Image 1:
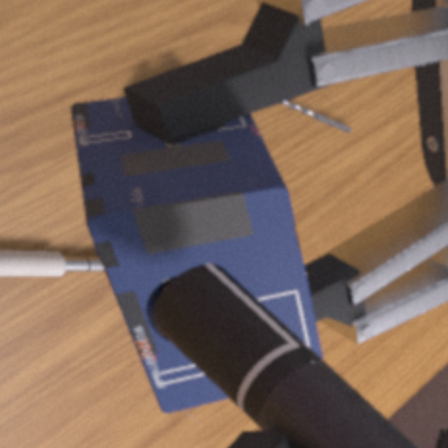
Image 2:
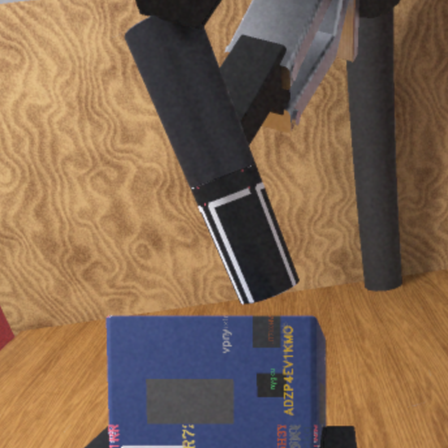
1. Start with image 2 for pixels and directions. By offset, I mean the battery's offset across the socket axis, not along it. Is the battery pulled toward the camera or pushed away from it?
pulled

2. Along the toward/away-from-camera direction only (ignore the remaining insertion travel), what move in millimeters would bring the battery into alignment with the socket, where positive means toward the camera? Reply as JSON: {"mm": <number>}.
{"mm": -2.8}

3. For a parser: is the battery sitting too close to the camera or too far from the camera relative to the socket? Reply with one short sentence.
It is too close to the camera.

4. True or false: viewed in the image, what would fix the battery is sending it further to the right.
False

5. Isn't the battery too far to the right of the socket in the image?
Yes

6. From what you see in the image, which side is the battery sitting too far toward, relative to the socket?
The right

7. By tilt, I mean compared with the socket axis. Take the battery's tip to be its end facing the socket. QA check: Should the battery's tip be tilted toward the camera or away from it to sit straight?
The tip should be tilted 23° toward the camera.

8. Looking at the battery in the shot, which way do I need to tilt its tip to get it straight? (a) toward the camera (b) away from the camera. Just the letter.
a

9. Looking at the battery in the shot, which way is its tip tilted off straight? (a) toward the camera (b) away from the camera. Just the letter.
b

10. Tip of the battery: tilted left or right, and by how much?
Right by 23°

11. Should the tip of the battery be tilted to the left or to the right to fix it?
The tip should be tilted to the left.
